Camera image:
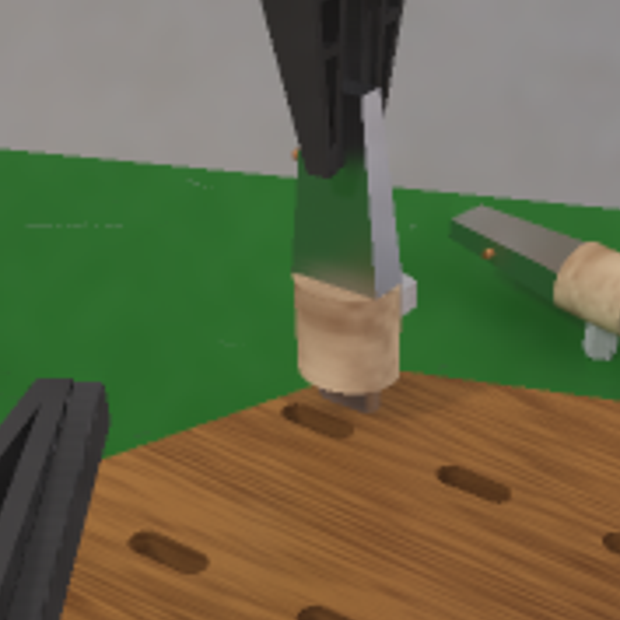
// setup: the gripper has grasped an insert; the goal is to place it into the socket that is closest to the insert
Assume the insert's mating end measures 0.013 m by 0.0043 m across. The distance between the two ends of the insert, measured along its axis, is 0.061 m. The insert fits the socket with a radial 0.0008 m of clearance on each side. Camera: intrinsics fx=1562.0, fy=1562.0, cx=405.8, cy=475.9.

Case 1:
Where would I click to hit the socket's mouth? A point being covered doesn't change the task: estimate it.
(317, 420)
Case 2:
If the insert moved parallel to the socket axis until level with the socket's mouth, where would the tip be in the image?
(349, 405)
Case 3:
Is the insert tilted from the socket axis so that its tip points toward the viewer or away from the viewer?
toward
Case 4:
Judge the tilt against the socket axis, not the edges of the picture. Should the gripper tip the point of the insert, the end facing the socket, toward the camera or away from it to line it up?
Away from it
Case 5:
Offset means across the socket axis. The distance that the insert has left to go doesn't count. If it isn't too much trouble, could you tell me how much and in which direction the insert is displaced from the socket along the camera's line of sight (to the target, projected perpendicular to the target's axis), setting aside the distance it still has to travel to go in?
5.8 mm away from the camera
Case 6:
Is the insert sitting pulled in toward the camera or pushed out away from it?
Pushed out away from the camera, 5.8 mm.
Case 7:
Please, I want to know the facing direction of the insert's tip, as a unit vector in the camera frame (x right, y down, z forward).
[0.00, 0.82, 0.57]
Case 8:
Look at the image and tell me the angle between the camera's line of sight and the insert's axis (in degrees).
58
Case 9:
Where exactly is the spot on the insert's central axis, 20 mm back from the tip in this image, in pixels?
(347, 305)
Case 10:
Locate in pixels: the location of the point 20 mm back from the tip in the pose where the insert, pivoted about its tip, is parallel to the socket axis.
(357, 308)
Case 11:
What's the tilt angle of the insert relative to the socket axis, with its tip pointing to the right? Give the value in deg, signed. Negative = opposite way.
5
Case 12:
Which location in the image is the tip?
(349, 400)
